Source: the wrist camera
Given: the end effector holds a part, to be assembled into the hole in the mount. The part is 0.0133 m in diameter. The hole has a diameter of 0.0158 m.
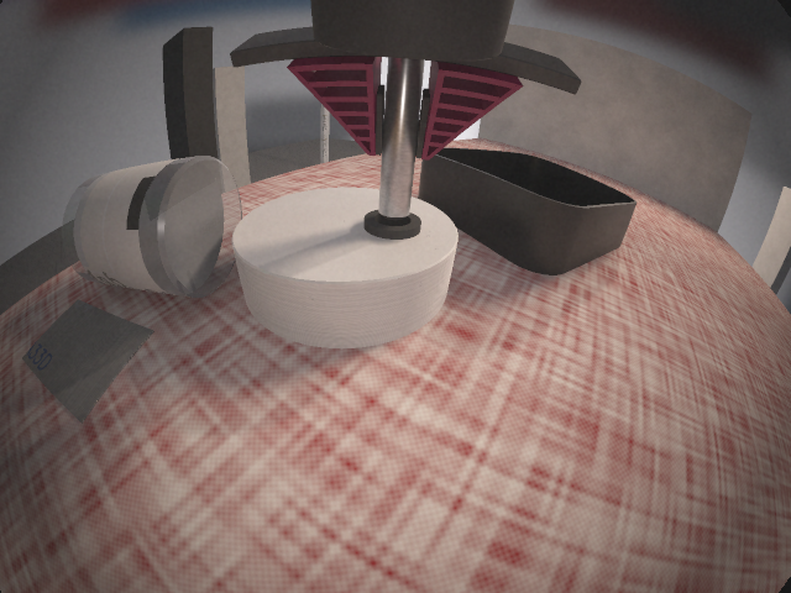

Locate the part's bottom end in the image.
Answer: [393, 216]

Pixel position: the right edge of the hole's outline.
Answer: [411, 220]

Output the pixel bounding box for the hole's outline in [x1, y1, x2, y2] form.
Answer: [374, 212, 411, 226]

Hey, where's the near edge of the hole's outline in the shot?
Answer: [392, 226]

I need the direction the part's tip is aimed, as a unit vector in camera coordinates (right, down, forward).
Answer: [-0.07, 0.79, 0.60]

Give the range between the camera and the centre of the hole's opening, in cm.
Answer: 13.1 cm

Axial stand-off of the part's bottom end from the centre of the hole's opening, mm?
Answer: 1 mm

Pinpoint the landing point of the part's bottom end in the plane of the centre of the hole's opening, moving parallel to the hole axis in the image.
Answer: [393, 218]

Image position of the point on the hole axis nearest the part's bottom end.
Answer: [393, 216]
